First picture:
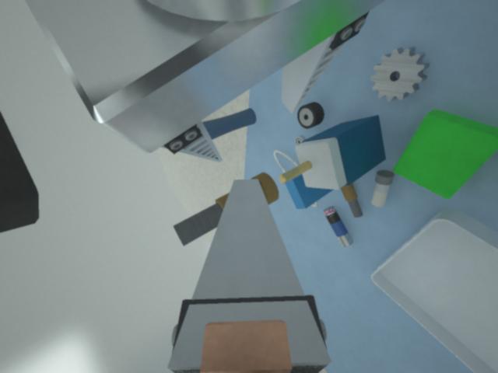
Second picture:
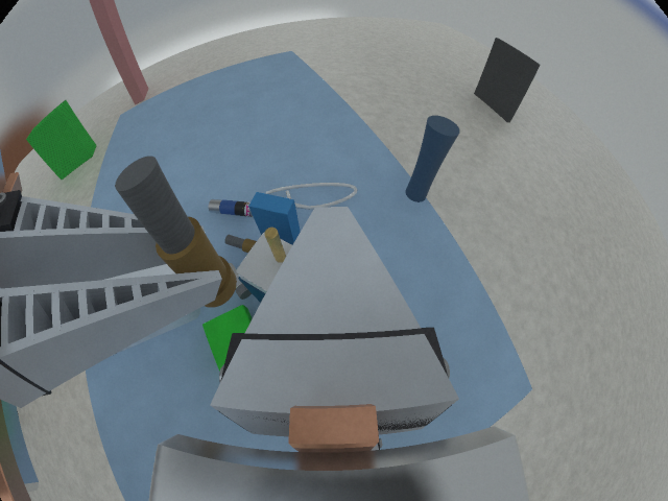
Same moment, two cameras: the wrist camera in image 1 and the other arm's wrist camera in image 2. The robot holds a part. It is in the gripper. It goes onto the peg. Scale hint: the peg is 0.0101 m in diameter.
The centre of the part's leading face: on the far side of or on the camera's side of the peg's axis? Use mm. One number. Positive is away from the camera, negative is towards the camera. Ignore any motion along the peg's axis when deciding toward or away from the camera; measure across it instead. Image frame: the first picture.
-60.8

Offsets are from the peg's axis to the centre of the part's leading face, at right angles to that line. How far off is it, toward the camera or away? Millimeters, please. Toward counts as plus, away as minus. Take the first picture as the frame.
+60.8 mm

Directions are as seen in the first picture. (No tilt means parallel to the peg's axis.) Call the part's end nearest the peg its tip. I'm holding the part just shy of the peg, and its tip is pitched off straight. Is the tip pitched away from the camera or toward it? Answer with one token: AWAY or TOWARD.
TOWARD

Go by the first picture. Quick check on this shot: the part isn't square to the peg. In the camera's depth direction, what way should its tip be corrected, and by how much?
Away from the camera, 6°
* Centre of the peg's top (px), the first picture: (281, 179)
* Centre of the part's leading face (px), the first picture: (269, 186)
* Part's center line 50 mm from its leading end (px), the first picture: (204, 221)
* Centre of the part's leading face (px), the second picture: (214, 285)
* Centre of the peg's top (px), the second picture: (270, 232)
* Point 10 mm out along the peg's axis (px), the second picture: (267, 224)
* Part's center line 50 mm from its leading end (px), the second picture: (160, 212)
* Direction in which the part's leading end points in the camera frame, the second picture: [-0.04, 0.51, 0.86]
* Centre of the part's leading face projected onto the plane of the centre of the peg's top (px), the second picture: (249, 313)
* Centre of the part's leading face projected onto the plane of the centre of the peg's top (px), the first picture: (319, 158)
